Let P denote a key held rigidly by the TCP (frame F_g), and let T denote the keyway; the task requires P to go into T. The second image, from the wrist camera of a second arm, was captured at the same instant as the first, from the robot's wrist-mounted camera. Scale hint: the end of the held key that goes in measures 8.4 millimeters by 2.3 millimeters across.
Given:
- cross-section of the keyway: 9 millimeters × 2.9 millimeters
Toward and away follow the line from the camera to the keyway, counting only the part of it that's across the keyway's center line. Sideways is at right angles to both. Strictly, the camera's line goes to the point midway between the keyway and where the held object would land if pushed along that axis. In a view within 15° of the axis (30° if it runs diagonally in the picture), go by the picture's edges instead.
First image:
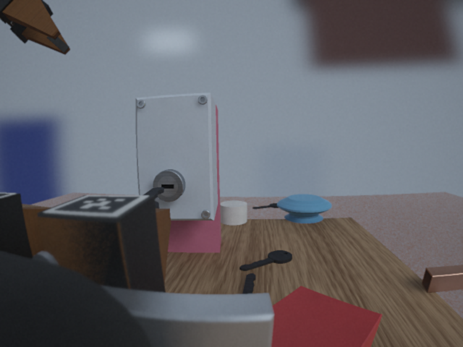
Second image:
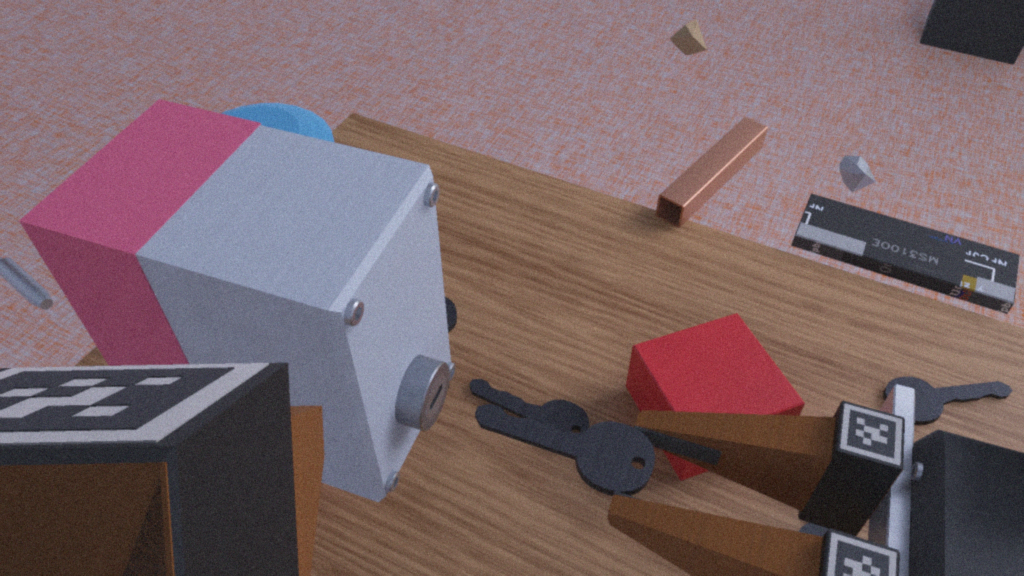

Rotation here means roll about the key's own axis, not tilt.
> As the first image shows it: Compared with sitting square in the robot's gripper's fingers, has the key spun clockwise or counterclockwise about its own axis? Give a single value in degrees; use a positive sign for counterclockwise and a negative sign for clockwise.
0
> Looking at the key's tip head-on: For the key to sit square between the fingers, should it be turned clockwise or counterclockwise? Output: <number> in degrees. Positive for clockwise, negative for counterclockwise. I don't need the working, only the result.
0
